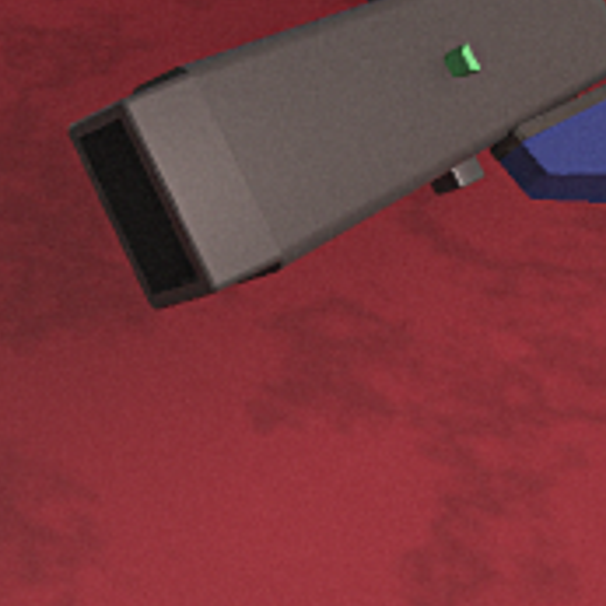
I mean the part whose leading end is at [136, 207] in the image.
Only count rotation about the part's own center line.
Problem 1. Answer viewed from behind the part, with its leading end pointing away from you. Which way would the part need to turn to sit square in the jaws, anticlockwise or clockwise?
clockwise

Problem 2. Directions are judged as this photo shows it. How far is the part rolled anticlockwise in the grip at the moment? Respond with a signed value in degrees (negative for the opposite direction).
-16

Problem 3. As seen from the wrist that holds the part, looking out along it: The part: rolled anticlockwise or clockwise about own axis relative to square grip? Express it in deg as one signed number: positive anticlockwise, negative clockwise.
16

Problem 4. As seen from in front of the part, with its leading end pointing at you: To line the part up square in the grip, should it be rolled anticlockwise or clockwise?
anticlockwise
